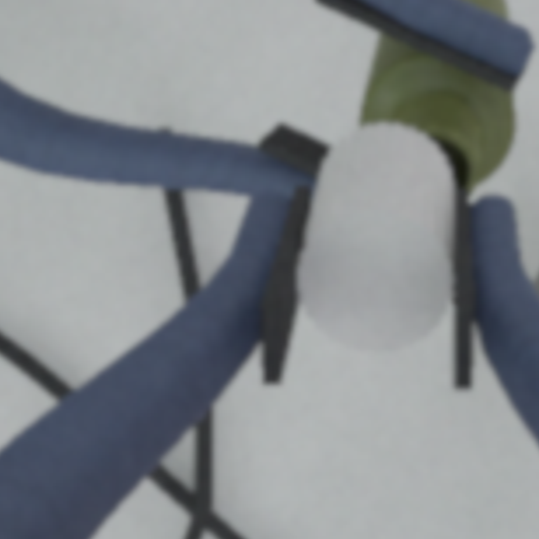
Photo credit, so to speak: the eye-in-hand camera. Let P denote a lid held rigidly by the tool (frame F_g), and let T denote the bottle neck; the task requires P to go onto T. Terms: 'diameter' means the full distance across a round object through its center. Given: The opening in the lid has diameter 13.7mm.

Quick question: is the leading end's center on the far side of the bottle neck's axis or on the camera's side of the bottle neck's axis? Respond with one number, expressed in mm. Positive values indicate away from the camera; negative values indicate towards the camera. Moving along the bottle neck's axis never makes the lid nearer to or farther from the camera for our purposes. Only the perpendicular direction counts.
1.0

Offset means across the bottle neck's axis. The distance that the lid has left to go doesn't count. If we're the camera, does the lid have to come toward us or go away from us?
toward us

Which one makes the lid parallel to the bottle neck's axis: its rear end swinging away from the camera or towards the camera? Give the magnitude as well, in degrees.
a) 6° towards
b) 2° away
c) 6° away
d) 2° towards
b

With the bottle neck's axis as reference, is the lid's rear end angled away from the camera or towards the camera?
towards

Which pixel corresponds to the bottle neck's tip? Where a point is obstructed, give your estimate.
[433, 172]

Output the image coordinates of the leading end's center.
[386, 185]

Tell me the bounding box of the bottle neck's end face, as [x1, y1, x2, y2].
[386, 129, 479, 214]

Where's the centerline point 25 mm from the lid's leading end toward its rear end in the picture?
[376, 266]

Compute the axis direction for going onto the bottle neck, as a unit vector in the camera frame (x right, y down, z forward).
[0.06, -0.31, 0.95]

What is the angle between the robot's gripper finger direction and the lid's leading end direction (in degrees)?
0°

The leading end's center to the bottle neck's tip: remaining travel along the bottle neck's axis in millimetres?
4.3 mm

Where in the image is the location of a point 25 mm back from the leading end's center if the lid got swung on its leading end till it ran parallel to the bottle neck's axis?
[371, 273]

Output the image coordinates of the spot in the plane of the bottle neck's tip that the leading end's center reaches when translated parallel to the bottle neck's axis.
[388, 172]
